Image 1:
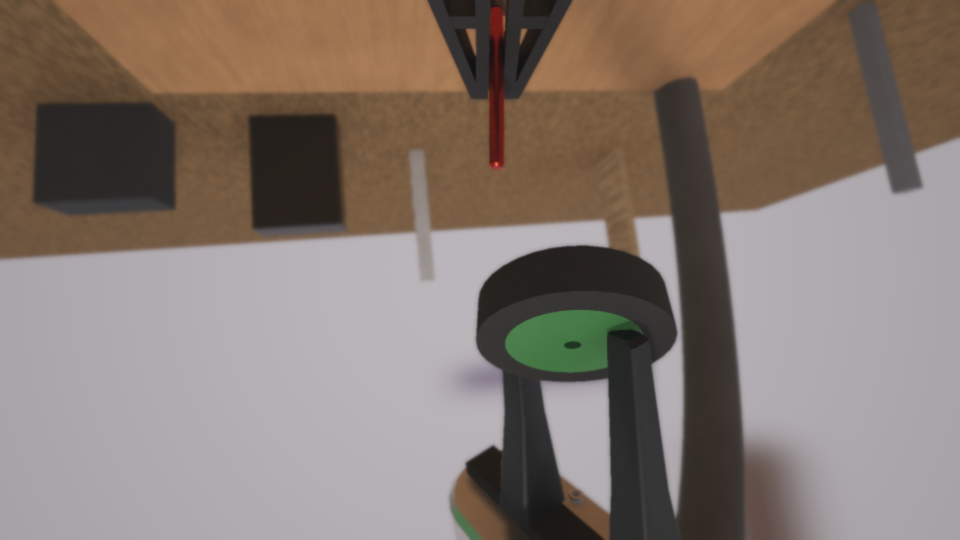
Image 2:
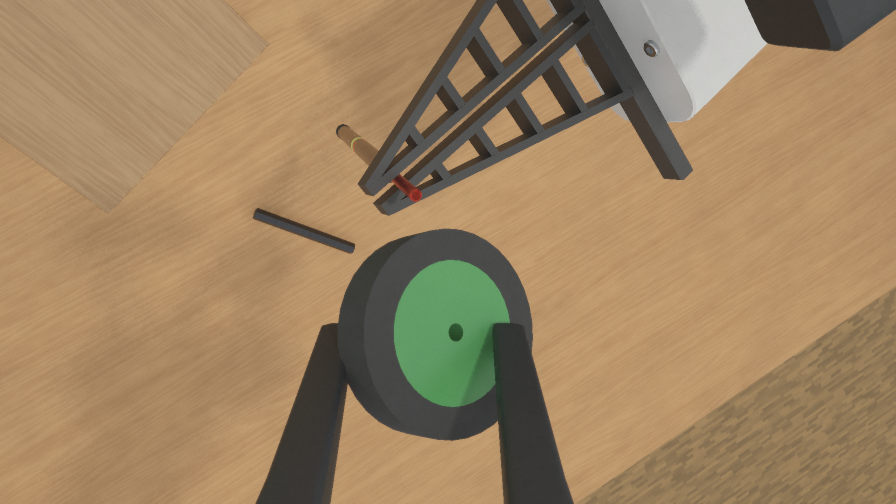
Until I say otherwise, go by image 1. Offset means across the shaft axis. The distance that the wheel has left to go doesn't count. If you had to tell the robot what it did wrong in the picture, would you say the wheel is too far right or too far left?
I'd say it's too far right.

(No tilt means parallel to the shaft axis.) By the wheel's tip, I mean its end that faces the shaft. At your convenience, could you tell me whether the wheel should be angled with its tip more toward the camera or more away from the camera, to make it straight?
Toward

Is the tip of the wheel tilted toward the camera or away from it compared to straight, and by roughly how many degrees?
Away from the camera, 30°

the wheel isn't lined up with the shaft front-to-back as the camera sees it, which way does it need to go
forward, toward the camera

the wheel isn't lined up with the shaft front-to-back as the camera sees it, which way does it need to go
forward, toward the camera

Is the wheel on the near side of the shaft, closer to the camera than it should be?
No
